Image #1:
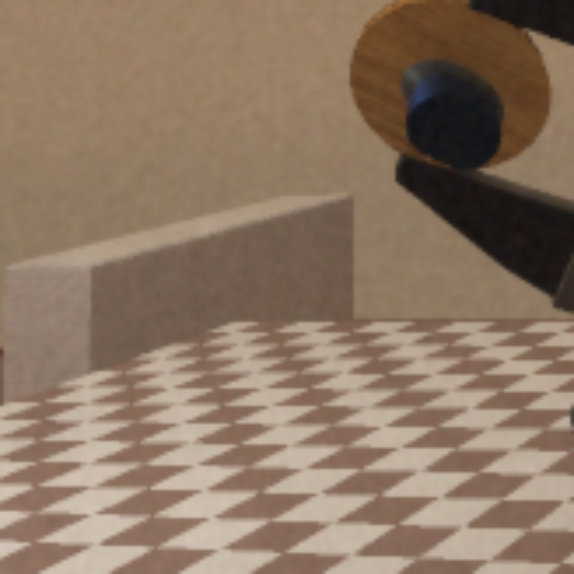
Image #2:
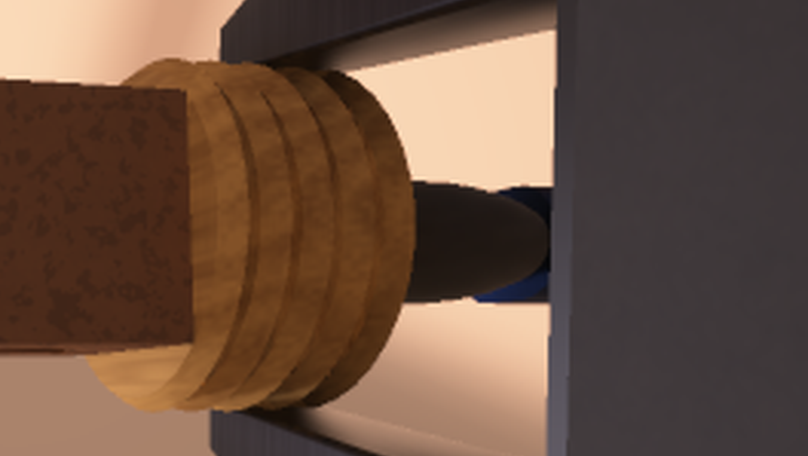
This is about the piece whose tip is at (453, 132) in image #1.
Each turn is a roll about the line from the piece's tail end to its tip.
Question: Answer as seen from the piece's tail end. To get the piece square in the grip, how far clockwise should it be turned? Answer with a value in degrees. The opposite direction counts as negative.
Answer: 8
